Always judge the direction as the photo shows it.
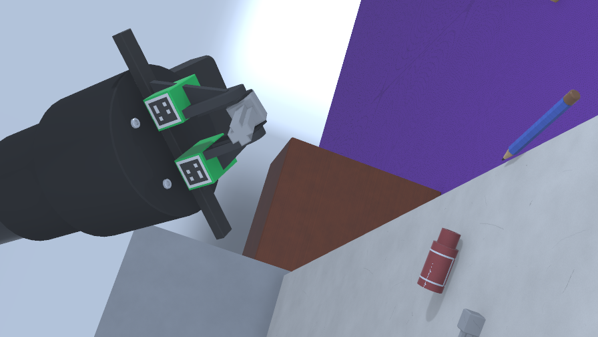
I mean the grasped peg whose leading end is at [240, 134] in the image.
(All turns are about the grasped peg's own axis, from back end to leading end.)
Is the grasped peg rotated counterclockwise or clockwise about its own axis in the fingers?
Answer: Counterclockwise
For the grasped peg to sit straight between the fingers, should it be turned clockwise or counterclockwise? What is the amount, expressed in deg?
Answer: 6 deg clockwise
